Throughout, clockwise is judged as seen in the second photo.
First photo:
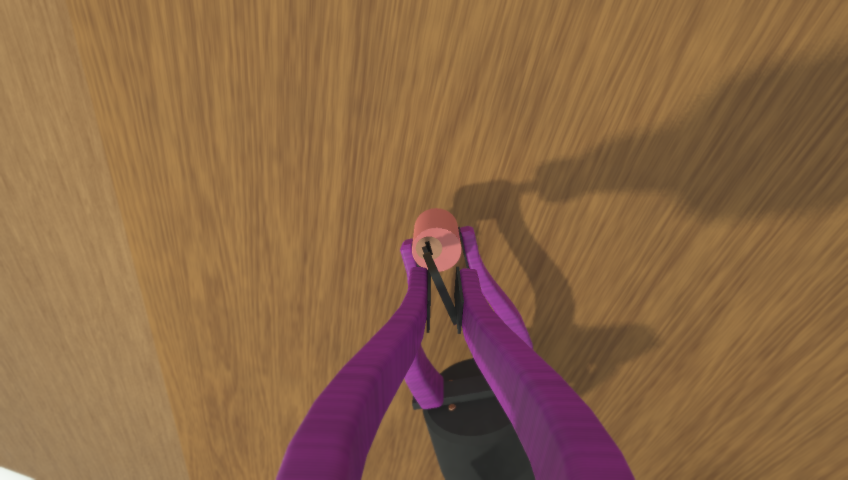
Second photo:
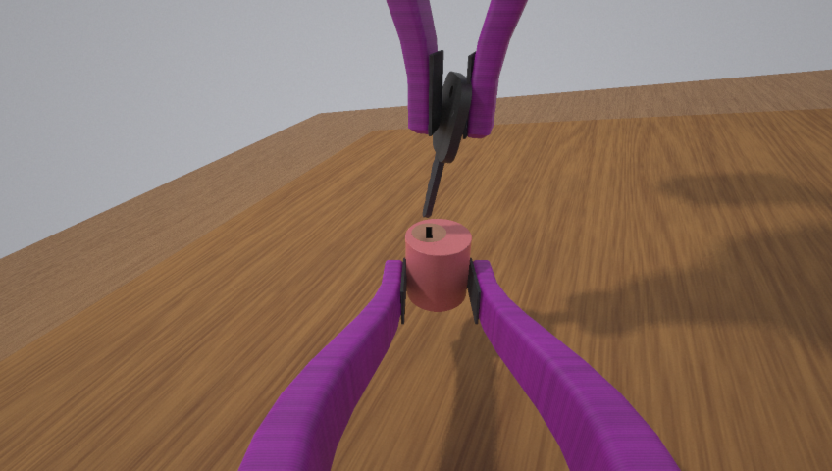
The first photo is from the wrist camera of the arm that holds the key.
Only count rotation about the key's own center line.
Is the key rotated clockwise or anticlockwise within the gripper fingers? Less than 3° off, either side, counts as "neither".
anticlockwise
